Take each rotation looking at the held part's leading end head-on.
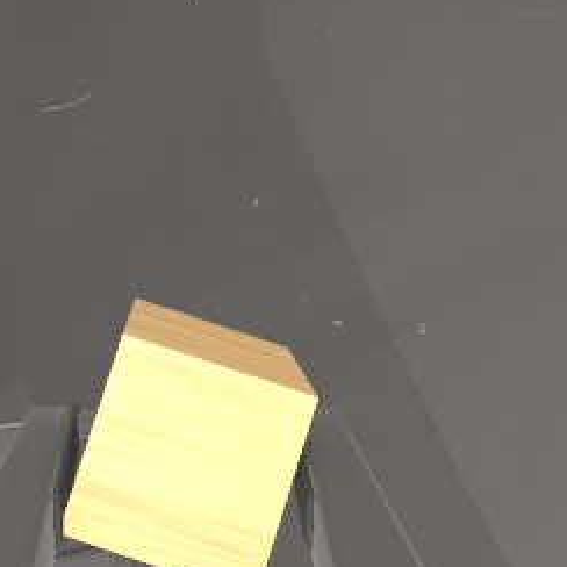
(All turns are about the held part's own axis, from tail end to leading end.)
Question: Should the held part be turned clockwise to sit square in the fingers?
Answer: yes
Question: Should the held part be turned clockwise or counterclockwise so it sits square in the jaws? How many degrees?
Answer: 18 degrees clockwise
